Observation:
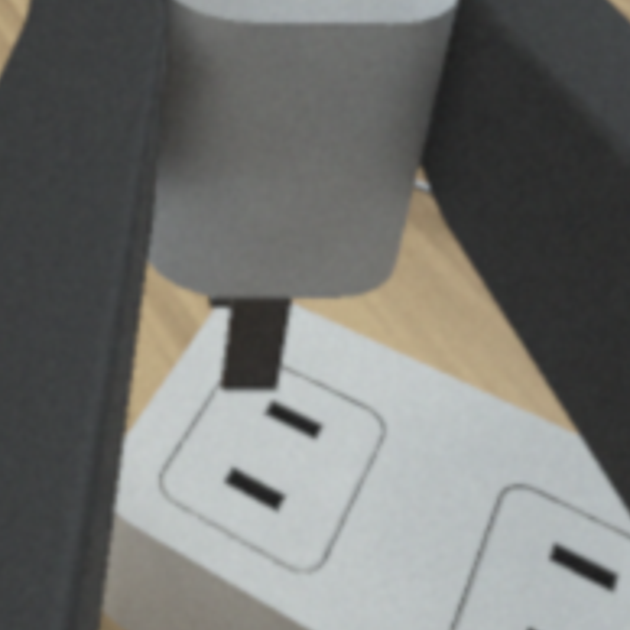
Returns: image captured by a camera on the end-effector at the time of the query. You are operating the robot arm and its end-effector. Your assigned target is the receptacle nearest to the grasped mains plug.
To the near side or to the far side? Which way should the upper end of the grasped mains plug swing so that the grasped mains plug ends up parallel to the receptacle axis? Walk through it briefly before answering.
If it were straight, the grasped mains plug would be seen about 41° from end-on
It's seen about 43° from end-on
Its upper end leans 43 - 41 = 2° to the far side, so its tip points to the near side
=> near side
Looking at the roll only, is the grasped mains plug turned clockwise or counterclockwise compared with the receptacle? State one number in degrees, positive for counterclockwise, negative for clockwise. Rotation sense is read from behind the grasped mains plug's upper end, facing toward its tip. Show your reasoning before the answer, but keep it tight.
Across its tip, its midline runs from (214, 345) to (267, 345)
Matched to the receptacle, that would run from (216, 334) to (265, 356)
So it's rolled about 33° counterclockwise
=> 33
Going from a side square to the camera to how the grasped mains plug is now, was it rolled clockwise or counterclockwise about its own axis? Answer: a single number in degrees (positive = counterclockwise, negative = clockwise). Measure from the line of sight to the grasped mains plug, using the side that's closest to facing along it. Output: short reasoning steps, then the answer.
Across its tip, its midline runs from (214, 345) to (267, 345)
Square to the camera, that would run from (214, 340) to (267, 350)
So it's rolled about 14° counterclockwise
=> 14
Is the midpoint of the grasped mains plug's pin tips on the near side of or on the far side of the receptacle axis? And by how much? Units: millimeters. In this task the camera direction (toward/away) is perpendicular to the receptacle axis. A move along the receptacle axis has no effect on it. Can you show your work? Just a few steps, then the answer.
Tip at (240, 345), receptacle at (274, 453)
Gap along the axis ≈ 24.3 mm
Pushed straight in, it lands at (219, 467)
Its miss has a component of 28.4 px to the near side
Scale that way ≈ 6.44 px/mm
Offset = 28.4 / 6.44 = 4.4 mm
=> 4.4 mm to the near side
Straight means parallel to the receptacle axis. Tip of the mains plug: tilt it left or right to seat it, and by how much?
Left by 2°
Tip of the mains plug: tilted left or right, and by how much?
Right by 2°
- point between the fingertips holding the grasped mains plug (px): (276, 9)
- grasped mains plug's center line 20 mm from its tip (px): (258, 218)
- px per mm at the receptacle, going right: 7.8
